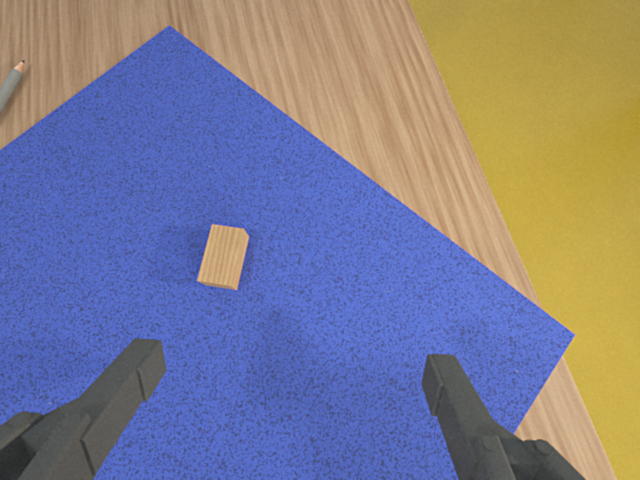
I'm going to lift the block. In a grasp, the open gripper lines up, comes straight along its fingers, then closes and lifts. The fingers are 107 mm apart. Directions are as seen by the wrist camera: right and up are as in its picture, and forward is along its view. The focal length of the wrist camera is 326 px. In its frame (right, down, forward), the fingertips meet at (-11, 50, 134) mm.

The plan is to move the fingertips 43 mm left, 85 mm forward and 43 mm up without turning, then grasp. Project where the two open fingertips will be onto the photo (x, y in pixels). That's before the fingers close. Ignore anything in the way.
(160, 247) and (319, 255)

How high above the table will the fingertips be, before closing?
11 mm

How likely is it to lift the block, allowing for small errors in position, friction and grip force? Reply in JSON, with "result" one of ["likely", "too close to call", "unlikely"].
{"result": "likely"}

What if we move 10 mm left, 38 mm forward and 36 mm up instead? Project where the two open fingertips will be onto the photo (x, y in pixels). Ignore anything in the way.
(180, 262) and (382, 272)

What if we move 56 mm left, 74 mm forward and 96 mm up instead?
(132, 164) and (299, 171)

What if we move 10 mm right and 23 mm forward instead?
(207, 338) and (429, 350)
